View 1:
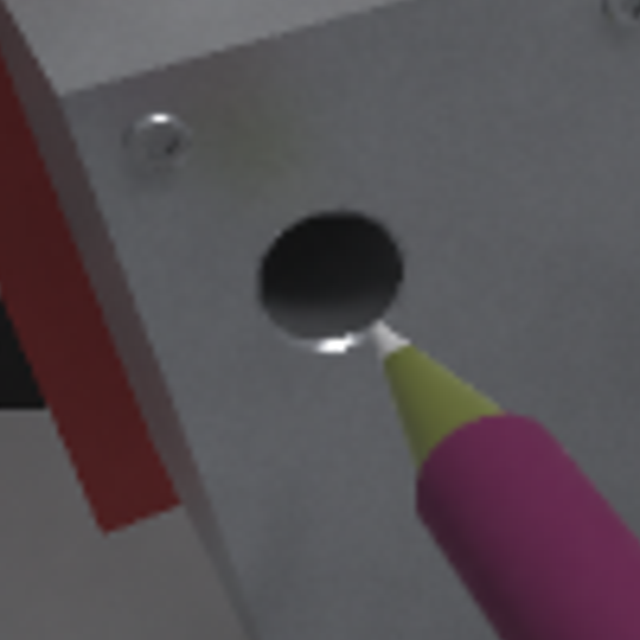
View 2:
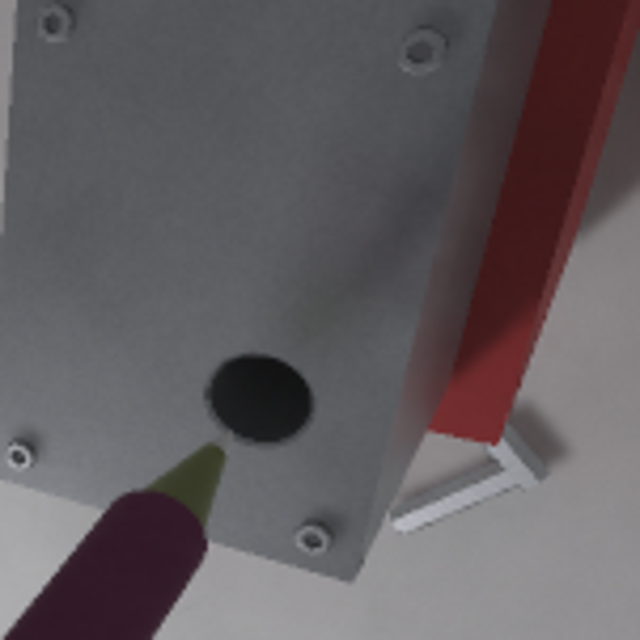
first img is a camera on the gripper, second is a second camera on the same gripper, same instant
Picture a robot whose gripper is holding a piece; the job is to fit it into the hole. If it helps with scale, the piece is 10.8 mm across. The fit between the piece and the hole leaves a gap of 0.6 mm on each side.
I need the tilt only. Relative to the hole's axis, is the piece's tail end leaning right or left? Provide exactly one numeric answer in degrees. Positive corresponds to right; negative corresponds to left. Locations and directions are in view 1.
0

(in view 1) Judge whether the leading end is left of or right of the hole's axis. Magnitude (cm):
right, 0.1 cm

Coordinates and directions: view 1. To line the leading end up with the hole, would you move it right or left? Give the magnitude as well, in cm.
left, 0.1 cm
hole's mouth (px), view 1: [334, 280]
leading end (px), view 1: [378, 329]
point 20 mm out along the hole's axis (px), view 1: [411, 388]
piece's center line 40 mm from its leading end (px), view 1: [569, 588]
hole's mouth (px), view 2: [258, 401]
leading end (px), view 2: [228, 433]
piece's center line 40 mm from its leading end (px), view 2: [102, 606]
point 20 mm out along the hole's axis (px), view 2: [207, 470]
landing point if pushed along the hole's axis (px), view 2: [253, 399]
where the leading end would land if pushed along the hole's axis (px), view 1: [340, 278]
